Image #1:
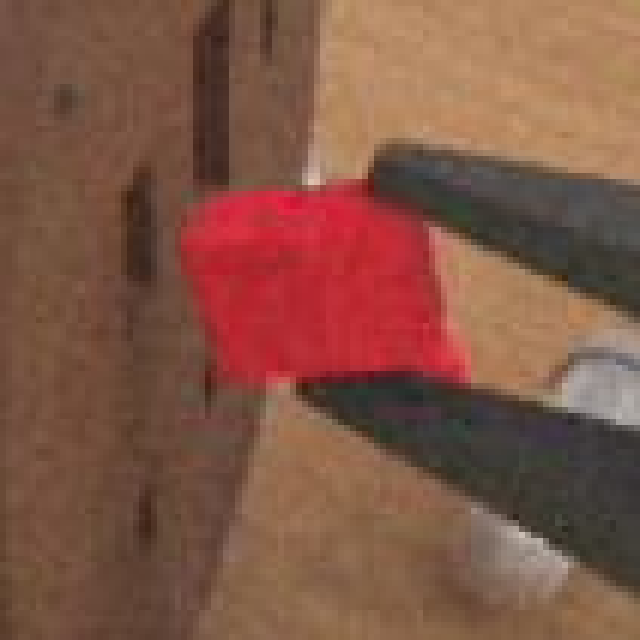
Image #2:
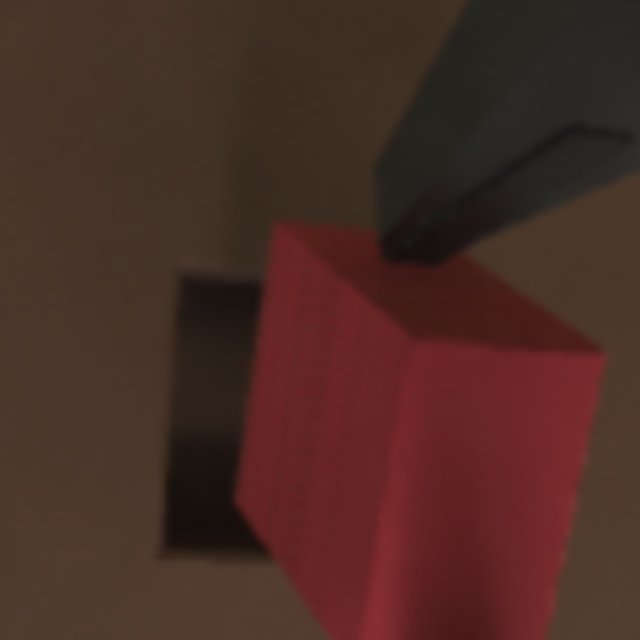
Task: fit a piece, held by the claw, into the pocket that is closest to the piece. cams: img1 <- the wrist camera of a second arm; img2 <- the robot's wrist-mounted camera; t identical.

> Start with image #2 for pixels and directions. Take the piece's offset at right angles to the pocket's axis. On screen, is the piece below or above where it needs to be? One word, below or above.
above
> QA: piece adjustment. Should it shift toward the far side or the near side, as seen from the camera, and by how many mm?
Near side, 3 mm
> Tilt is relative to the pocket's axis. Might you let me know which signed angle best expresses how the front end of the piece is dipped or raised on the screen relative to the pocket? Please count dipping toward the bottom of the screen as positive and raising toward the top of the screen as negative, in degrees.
-16°
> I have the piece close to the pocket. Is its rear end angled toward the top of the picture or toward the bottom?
Bottom
